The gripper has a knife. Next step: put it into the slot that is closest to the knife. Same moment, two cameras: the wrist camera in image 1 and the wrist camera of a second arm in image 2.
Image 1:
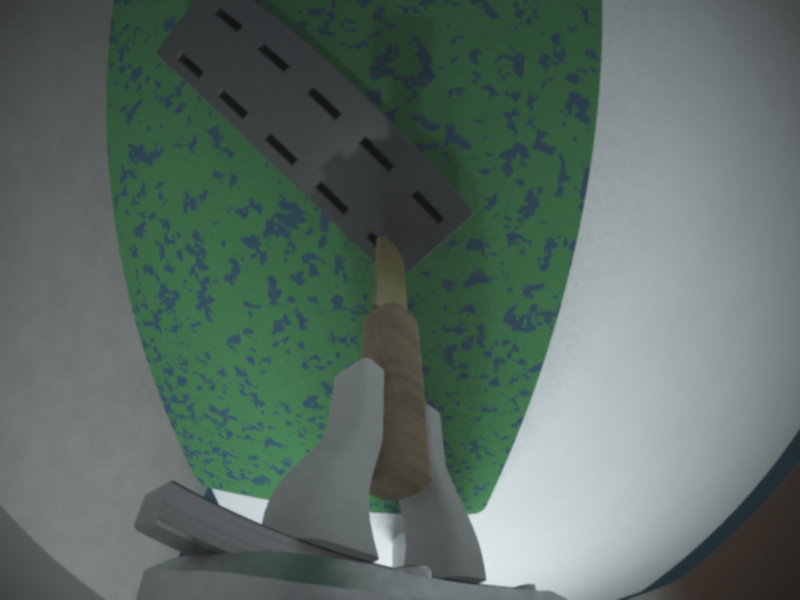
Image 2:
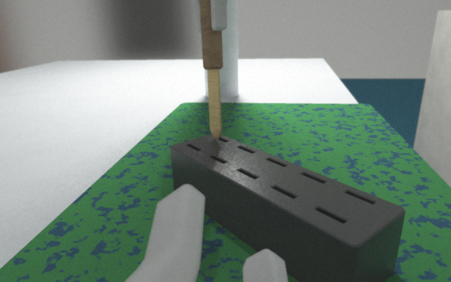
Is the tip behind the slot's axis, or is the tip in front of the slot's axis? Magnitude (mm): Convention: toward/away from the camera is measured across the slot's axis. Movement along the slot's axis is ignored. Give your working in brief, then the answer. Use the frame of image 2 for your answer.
Image 2: tip at (216, 138), slot at (220, 138)
Image 1: tip at (390, 242), slot at (383, 248)
Let g be the gap along the axis, d the offset away from image 2's camera, and s the offset to the right in image 2
s ≈ -4.0 mm
In image 2 it looks 0.4 mm out along the axis: 0.94 g + 0.35 d = 0.4
In image 1 it looks -3.3 mm out along the axis: 0.31 g + 0.92 d + 0.25 s = -3.3
Solving: g = 1.6 mm, d = -3.0 mm
Answer: 3.0 mm in front
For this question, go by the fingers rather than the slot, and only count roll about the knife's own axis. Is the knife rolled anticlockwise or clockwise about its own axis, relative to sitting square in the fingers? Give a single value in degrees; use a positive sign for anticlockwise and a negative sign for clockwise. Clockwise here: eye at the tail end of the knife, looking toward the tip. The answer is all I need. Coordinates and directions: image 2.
0
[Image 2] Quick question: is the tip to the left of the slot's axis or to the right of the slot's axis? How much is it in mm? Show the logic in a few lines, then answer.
Tip at (216, 138), slot at (220, 138)
Gap along the axis ≈ 1.5 mm
Pushed straight in, it lands at (216, 140)
Its miss has a component of 4.6 px to the left
Scale that way ≈ 1.14 px/mm
Offset = 4.6 / 1.14 = 4.0 mm
Answer: 4.0 mm left
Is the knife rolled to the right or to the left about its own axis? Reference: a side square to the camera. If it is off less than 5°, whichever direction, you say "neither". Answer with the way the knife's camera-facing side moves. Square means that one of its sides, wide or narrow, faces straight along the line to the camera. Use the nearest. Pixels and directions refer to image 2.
right
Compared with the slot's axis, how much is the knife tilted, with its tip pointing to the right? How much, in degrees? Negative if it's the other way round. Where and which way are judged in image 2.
0
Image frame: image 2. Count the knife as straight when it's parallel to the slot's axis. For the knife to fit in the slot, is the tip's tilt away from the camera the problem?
No
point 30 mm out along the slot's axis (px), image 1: (379, 271)
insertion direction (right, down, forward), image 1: [0.02, -0.43, 0.90]
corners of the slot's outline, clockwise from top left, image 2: (213, 136), (216, 135), (229, 141), (225, 142)
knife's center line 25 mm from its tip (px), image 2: (215, 110)
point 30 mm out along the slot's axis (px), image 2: (219, 105)
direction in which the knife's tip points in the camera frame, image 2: [0.04, 0.98, 0.21]
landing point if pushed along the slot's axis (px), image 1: (390, 241)
